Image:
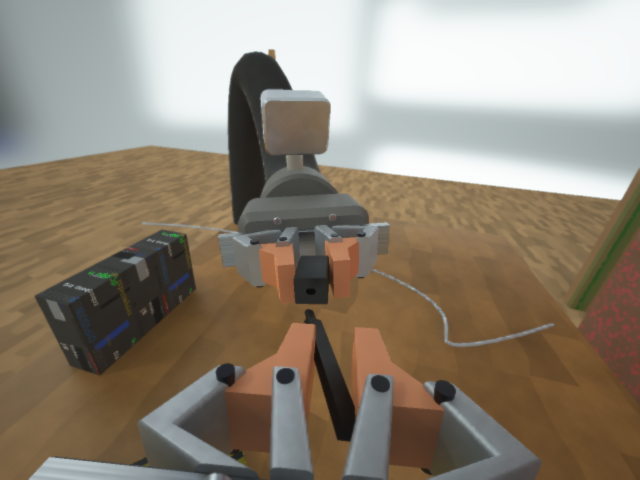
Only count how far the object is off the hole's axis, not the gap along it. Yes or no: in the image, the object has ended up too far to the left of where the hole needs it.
No
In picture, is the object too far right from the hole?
Yes
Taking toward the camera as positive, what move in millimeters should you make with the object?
2.2 mm
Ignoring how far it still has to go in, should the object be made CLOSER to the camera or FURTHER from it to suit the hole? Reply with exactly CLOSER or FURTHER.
CLOSER
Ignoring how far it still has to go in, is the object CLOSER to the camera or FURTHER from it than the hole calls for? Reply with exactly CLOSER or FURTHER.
FURTHER
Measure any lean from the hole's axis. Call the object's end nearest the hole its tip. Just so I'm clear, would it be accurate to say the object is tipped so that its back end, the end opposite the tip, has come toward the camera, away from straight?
Yes
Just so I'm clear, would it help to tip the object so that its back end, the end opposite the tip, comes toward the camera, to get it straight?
No
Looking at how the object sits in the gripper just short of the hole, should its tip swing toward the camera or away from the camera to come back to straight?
Its tip should swing 3° toward the camera.
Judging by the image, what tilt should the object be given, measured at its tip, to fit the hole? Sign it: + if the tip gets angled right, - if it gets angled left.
17°
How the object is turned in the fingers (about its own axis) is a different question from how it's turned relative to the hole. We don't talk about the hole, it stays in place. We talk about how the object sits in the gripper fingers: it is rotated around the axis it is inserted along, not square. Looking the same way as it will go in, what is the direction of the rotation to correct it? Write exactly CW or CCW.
CCW
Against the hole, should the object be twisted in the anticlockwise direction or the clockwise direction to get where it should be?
anticlockwise
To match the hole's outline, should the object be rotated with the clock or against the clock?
against
